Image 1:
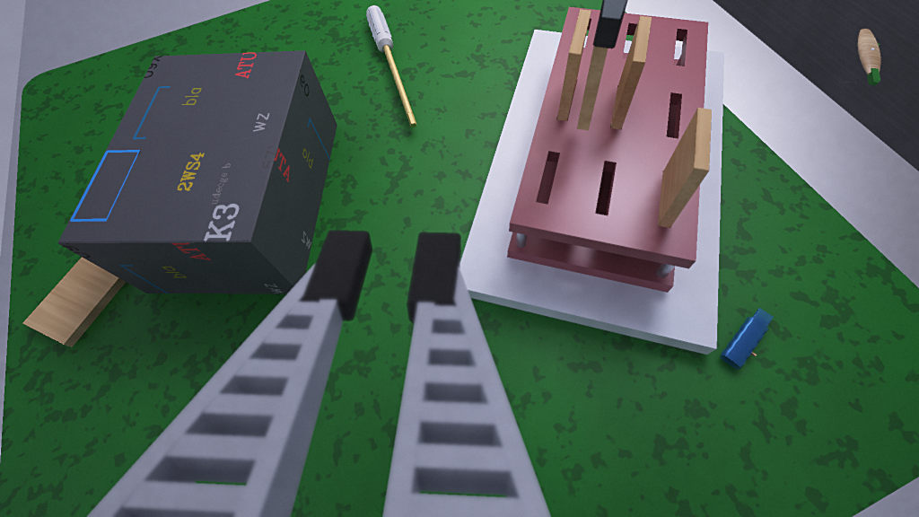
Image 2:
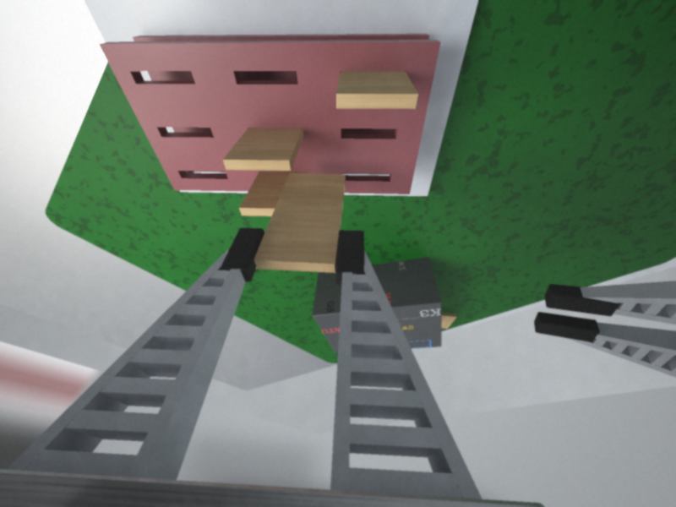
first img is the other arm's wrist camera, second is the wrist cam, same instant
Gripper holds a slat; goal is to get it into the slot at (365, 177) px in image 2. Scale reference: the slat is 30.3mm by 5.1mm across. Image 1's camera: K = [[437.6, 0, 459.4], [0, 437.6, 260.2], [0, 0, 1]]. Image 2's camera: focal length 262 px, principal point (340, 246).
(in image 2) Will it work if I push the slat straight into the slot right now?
Not yet. Move the slat 27.9 mm right and 8.4 mm farther from the camera. Then slide it straight in.
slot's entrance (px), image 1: (548, 176)
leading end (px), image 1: (587, 106)
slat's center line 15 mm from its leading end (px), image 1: (593, 77)
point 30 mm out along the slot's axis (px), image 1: (556, 130)
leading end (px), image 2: (317, 177)
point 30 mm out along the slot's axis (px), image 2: (367, 205)
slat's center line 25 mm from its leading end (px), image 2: (310, 205)
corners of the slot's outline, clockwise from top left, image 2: (341, 172), (391, 173), (390, 181), (341, 180)
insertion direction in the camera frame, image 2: [0.05, -0.70, 0.72]
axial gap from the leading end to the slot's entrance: 19.6 mm
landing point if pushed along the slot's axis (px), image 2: (321, 161)
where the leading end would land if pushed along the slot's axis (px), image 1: (579, 137)
